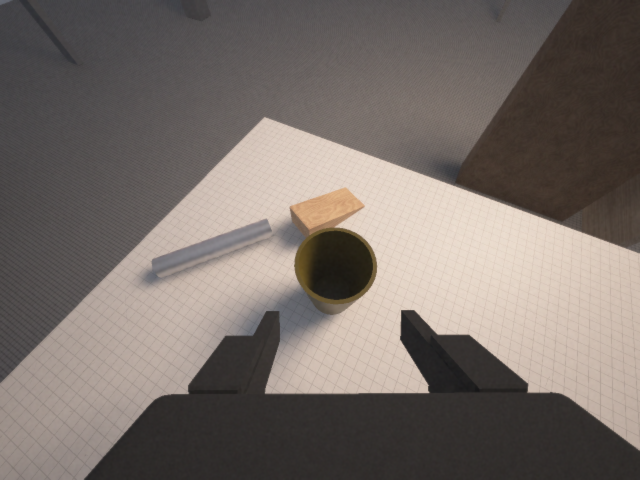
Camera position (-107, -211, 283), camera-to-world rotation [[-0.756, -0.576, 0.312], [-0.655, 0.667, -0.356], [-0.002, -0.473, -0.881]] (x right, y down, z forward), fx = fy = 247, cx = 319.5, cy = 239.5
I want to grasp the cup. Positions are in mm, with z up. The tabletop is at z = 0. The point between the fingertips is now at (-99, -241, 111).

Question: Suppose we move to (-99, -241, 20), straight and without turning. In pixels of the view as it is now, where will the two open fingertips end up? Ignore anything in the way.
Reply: (293, 340) and (374, 340)

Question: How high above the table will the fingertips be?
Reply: 20 mm

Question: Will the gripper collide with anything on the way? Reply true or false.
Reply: false

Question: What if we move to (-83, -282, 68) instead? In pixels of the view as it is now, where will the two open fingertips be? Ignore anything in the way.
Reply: (307, 285) and (396, 284)

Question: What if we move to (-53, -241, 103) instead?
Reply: (238, 285) and (345, 285)

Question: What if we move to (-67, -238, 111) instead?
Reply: (244, 297) and (359, 297)

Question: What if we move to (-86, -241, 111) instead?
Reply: (266, 312) and (384, 311)

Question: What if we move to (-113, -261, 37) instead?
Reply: (318, 331) and (402, 331)

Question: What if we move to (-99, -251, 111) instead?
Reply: (290, 313) and (408, 312)

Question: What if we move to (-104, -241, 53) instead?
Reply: (293, 340) and (386, 339)
